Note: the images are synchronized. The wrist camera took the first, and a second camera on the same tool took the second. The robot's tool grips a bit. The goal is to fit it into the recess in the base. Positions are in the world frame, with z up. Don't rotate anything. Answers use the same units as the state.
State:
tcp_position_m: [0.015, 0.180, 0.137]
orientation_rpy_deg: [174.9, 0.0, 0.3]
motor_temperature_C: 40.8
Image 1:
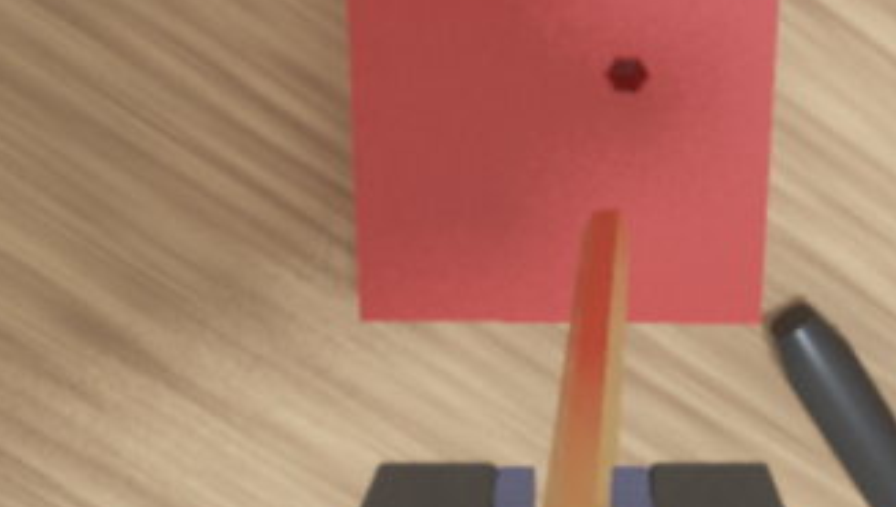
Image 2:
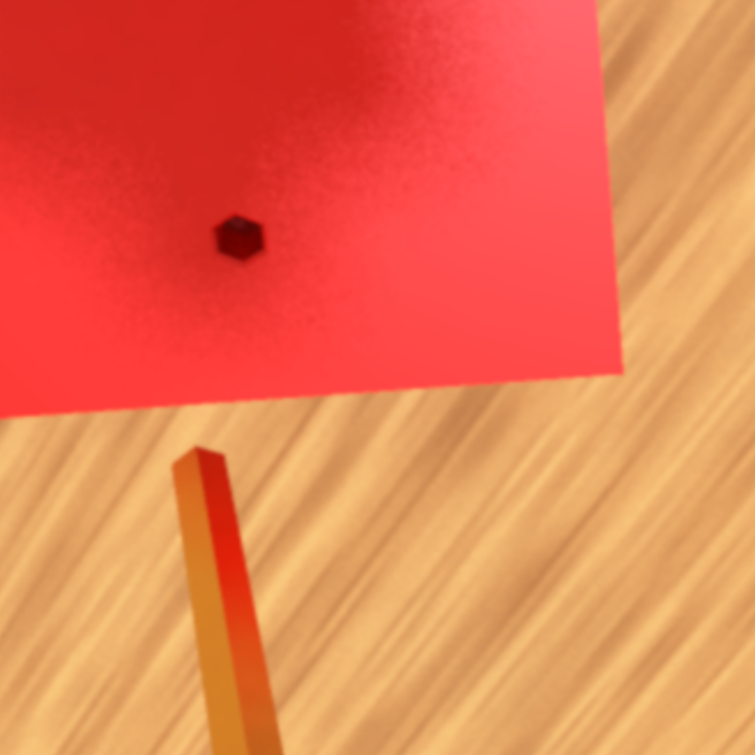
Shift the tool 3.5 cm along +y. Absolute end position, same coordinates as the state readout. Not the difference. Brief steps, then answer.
Now at [0.015, 0.180, 0.137]
Move by [0.000, 0.035, 0.000]
x: 0.015 + 0.000 = 0.015
y: 0.180 + 0.035 = 0.215
z: 0.137 + 0.000 = 0.137
Answer: [0.015, 0.215, 0.137]
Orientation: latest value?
[174.9, 0.0, 0.3]
